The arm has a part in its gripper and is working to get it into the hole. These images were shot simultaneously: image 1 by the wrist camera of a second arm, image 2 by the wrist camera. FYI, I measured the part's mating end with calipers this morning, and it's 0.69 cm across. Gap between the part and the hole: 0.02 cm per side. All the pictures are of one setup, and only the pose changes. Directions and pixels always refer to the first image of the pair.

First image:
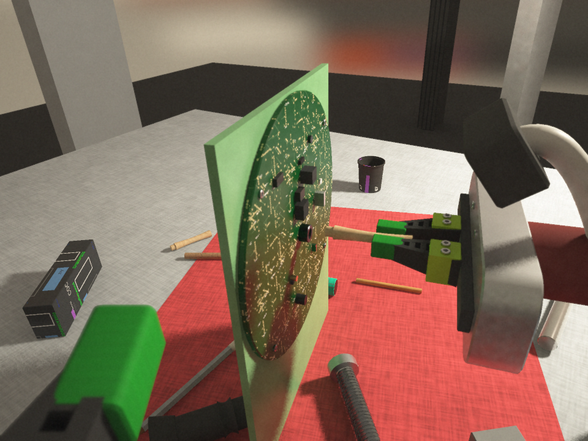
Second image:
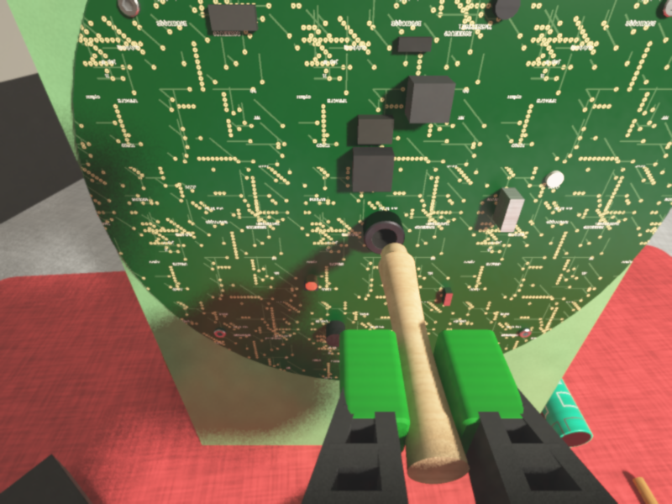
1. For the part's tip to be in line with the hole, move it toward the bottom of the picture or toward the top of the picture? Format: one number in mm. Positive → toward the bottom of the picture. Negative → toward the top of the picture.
3
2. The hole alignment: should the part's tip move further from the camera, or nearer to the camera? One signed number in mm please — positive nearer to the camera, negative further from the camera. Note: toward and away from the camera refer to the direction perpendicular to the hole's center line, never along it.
-1
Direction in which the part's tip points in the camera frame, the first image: [-0.95, -0.13, 0.29]

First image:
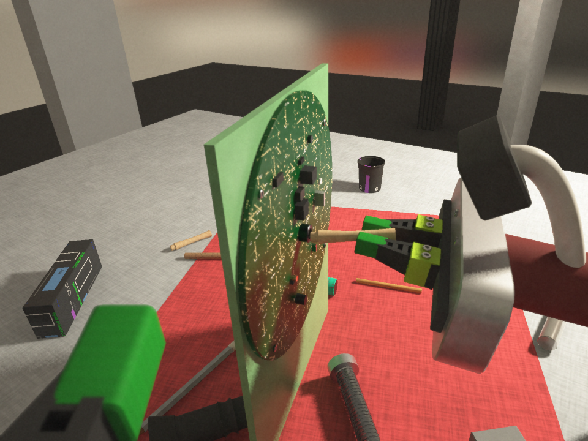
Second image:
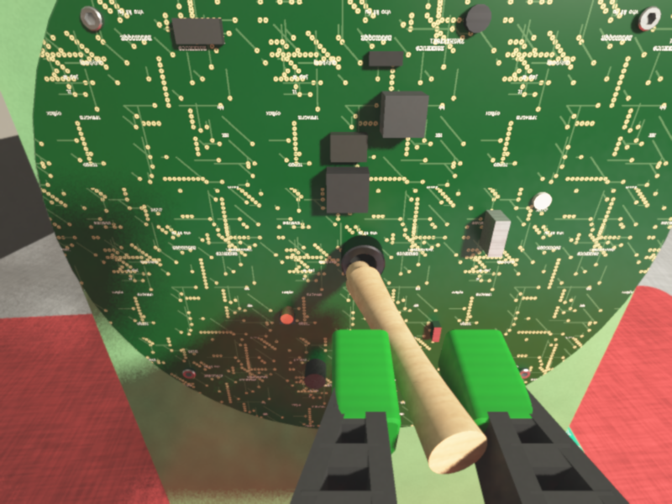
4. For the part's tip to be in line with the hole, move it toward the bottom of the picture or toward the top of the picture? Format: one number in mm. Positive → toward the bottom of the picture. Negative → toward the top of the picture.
-2
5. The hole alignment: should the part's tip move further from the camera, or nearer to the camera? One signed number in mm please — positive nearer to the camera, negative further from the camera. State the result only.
0
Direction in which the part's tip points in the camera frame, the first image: [-0.99, 0.03, 0.13]
